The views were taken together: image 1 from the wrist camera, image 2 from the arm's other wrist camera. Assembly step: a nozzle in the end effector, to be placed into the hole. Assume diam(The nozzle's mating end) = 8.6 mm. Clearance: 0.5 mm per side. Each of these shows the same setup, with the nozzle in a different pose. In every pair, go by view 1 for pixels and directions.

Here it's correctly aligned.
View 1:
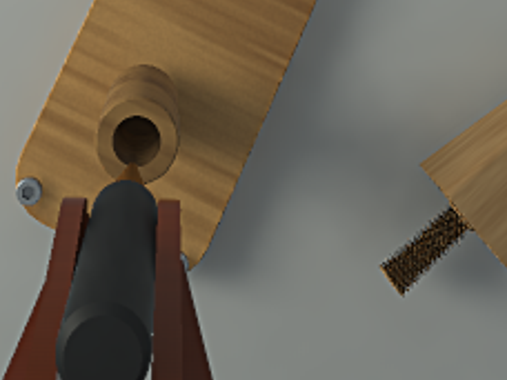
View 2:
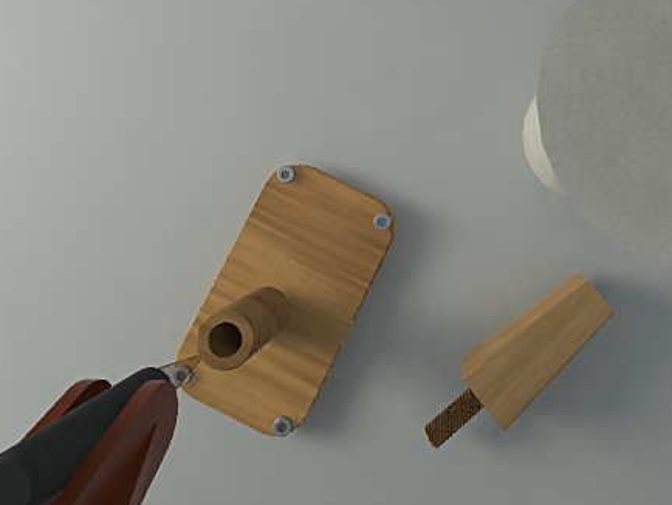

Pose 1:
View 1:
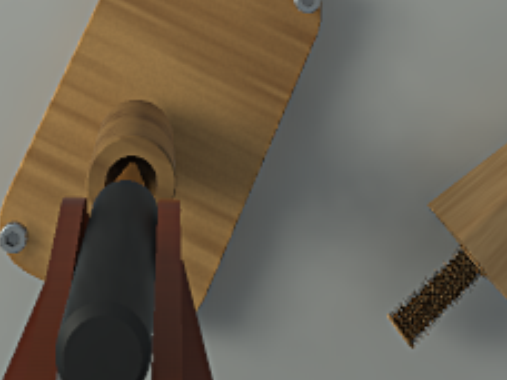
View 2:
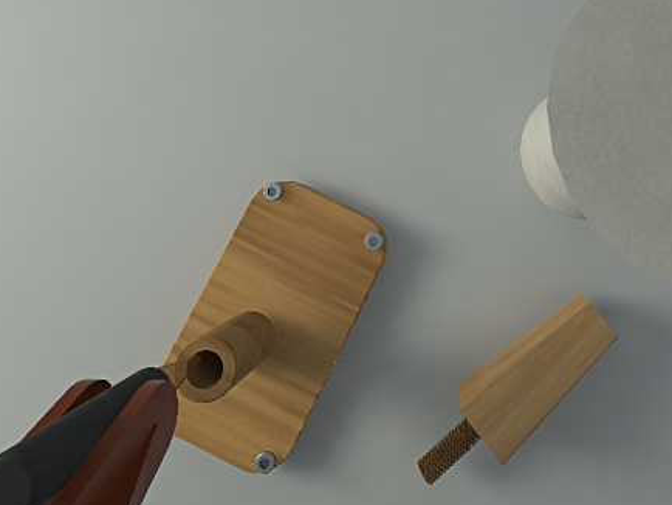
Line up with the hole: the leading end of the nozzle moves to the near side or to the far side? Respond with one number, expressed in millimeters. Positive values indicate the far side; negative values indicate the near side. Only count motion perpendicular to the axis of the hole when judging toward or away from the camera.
4.2
